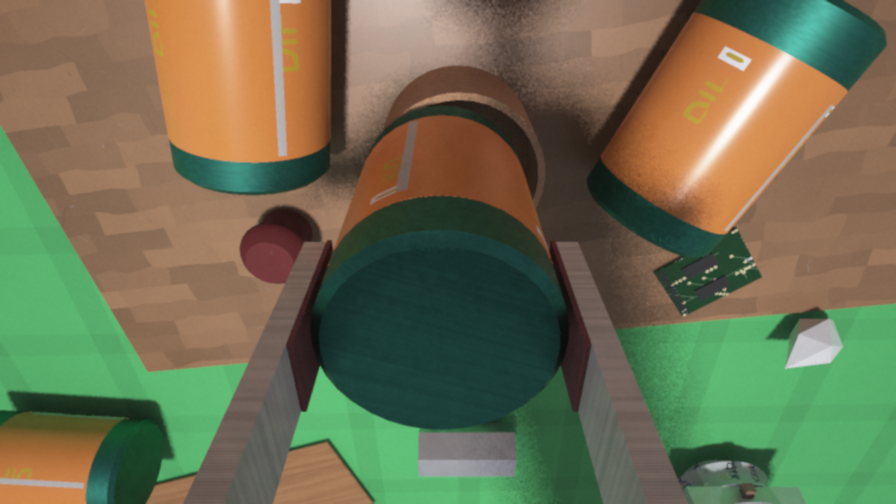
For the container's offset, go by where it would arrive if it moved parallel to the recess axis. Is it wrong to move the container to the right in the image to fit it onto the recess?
No
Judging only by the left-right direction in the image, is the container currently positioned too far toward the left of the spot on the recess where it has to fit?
Yes
